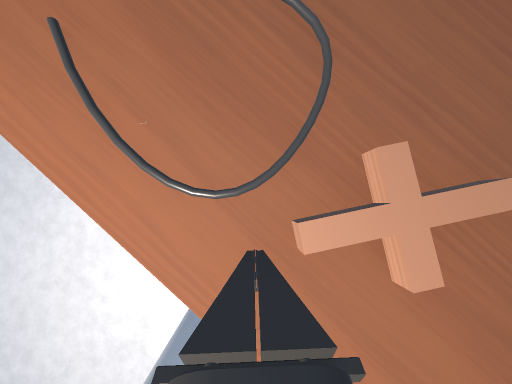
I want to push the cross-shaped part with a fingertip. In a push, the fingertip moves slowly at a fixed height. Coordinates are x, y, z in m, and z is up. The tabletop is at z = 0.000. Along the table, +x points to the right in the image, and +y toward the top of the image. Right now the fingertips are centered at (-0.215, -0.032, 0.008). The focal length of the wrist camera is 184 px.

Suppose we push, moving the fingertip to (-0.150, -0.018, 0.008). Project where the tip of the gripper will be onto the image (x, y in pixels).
(346, 234)

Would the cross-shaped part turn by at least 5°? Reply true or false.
false
